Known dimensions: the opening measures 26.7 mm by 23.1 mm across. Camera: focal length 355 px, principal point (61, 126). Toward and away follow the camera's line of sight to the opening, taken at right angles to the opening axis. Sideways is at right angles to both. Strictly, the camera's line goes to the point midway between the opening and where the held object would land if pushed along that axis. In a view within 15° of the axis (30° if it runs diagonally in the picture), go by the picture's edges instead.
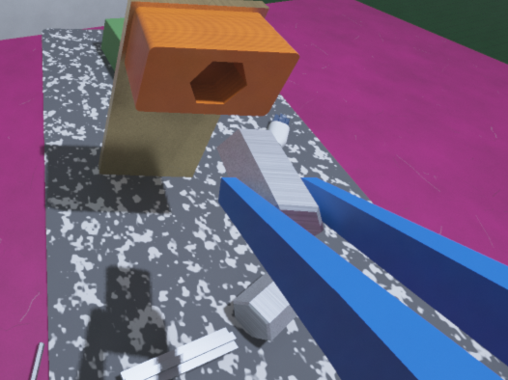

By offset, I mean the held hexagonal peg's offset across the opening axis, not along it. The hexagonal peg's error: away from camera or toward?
Away from the camera.
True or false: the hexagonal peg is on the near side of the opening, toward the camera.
False
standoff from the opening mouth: 34.6 mm
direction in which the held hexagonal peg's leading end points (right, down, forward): [0.09, -0.60, 0.80]
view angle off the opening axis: 41 deg
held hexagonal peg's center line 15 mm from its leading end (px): (258, 174)
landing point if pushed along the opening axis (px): (217, 95)
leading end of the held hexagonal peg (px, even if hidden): (245, 147)
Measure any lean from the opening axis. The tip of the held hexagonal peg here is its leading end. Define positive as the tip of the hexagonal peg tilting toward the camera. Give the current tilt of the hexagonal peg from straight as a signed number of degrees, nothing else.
-7
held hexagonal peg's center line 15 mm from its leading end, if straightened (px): (261, 176)
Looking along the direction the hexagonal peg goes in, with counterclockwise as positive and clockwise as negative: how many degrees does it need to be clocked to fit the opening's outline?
-3°
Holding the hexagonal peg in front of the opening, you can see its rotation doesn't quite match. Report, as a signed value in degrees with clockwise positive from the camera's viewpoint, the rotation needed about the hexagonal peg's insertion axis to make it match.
+3 degrees
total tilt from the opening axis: 7 deg
